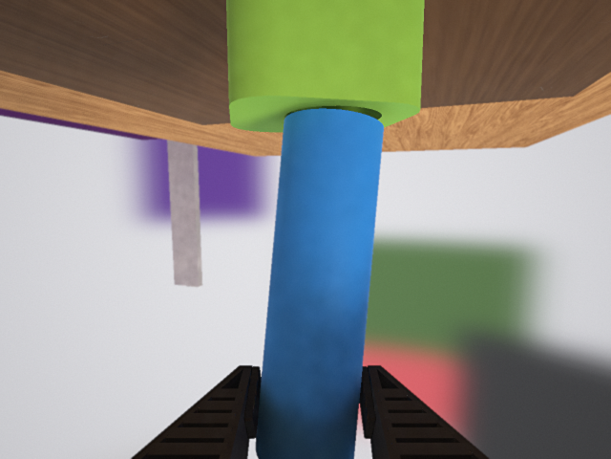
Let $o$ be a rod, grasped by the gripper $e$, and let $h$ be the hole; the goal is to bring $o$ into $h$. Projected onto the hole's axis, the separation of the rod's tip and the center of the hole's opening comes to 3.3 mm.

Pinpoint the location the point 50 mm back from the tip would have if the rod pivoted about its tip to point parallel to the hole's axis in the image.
[332, 301]

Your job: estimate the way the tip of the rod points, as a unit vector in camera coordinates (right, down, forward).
[0.09, -1.00, 0.00]

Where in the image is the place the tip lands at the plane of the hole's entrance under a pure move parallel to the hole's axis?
[333, 114]

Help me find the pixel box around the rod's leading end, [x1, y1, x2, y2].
[284, 108, 383, 140]

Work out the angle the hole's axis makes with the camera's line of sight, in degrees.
79°

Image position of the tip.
[333, 126]

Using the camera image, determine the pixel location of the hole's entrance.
[332, 117]

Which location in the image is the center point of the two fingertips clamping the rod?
[309, 375]

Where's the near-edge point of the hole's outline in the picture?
[333, 105]

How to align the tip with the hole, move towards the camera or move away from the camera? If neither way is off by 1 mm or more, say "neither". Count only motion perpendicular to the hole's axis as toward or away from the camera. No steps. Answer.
away

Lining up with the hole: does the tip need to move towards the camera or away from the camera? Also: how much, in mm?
away, 4.3 mm

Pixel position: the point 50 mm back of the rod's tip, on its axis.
[317, 306]

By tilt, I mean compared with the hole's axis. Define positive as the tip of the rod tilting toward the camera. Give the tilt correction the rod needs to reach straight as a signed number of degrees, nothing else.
7

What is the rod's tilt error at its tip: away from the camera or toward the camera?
The tip is off by 7° away from the camera.

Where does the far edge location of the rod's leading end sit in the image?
[332, 139]

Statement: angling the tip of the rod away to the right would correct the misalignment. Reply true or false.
false

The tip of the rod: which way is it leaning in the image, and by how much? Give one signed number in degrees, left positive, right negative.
-5°
